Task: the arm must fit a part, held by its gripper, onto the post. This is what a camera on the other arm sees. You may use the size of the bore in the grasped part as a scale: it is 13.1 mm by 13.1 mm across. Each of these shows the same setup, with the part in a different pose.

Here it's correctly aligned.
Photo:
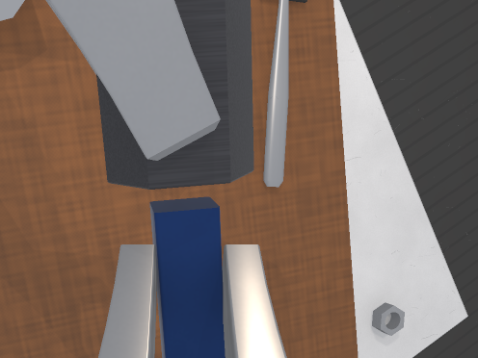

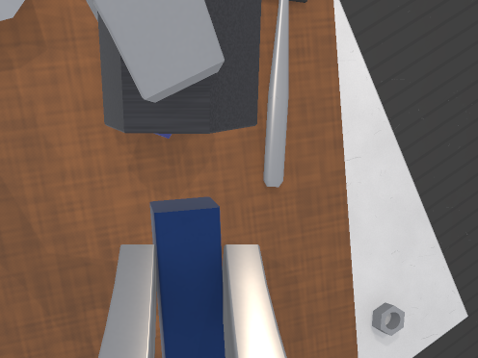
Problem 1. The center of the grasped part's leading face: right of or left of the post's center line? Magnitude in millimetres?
0 mm

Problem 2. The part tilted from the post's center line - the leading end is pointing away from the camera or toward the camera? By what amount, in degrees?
away, 3°

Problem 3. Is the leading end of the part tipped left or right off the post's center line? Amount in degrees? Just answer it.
left, 3°

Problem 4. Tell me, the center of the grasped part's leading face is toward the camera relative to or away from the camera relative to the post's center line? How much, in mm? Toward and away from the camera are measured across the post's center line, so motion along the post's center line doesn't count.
toward, 2 mm
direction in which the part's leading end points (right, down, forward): [0.02, 0.93, 0.38]
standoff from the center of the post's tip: 15 mm

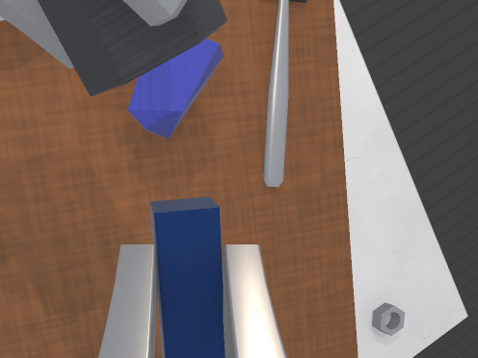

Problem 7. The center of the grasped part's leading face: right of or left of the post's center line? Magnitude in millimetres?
left, 3 mm

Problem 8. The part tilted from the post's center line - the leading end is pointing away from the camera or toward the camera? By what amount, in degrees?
away, 8°

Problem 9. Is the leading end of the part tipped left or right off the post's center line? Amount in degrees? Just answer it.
right, 23°

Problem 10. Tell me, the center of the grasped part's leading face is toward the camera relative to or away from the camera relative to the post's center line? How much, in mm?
away, 2 mm
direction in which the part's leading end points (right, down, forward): [0.45, 0.79, 0.41]
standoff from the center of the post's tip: 27 mm

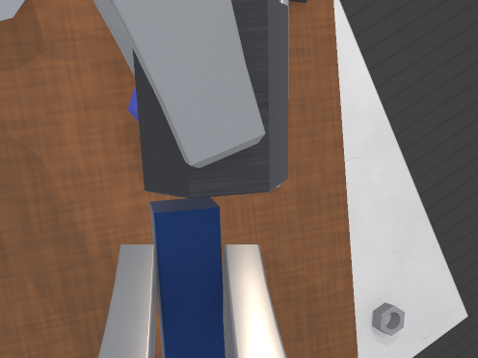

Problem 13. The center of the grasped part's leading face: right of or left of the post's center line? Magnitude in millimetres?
right, 7 mm

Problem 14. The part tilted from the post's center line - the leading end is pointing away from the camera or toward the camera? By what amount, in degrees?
0°

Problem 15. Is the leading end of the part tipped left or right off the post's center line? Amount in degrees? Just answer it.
0°

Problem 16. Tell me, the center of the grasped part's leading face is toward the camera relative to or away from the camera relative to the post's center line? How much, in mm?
away, 1 mm
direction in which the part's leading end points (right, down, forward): [0.06, 0.94, 0.33]
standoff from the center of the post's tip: 3 mm

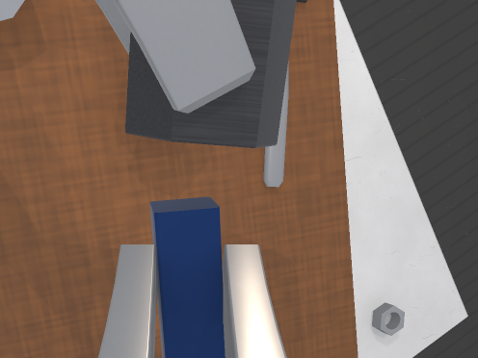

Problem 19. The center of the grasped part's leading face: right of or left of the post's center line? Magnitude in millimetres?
right, 4 mm

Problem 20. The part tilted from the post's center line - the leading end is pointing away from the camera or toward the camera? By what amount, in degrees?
toward, 1°

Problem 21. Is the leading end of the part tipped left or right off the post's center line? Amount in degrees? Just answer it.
left, 9°

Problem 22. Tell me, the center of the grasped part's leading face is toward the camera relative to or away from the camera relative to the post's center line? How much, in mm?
toward, 2 mm
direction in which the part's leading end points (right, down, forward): [-0.09, 0.95, 0.32]
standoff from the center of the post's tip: 12 mm

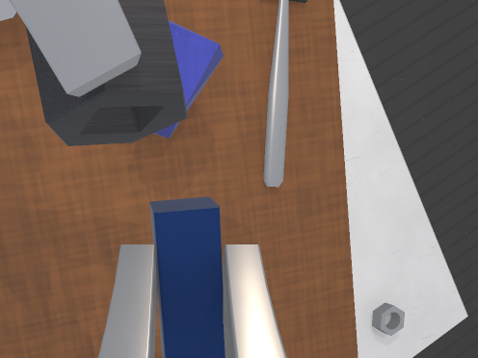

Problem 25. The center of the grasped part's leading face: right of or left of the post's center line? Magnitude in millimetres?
left, 11 mm

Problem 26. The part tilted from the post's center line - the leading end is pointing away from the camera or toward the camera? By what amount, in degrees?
toward, 22°

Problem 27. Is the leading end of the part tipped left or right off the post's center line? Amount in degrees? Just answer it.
right, 8°

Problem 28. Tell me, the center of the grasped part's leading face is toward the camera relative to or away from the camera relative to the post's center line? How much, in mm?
0 mm
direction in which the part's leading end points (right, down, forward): [0.21, 0.98, -0.04]
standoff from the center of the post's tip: 17 mm

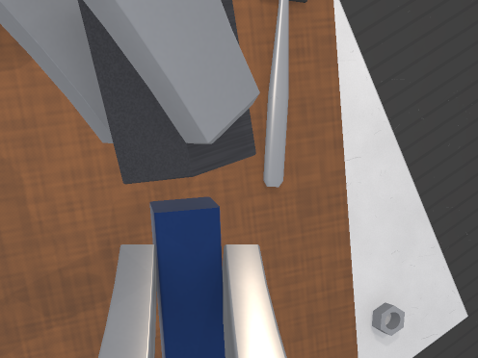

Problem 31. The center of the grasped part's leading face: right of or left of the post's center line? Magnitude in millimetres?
right, 1 mm

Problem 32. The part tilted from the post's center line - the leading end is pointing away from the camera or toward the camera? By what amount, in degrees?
away, 3°

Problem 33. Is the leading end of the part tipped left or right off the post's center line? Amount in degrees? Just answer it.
right, 8°

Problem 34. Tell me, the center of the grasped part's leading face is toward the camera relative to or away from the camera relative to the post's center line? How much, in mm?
away, 1 mm
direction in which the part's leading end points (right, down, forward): [0.21, 0.90, 0.38]
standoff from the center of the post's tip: 8 mm

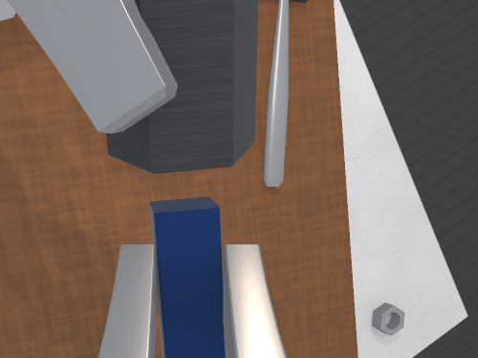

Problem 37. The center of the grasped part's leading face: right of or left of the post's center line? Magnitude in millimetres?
0 mm

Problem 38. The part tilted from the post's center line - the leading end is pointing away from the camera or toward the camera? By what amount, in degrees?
away, 12°

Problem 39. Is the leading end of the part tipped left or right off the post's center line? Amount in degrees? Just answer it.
left, 1°

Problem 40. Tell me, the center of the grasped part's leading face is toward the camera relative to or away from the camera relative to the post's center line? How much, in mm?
away, 2 mm
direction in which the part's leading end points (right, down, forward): [0.04, 0.85, 0.52]
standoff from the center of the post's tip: 10 mm
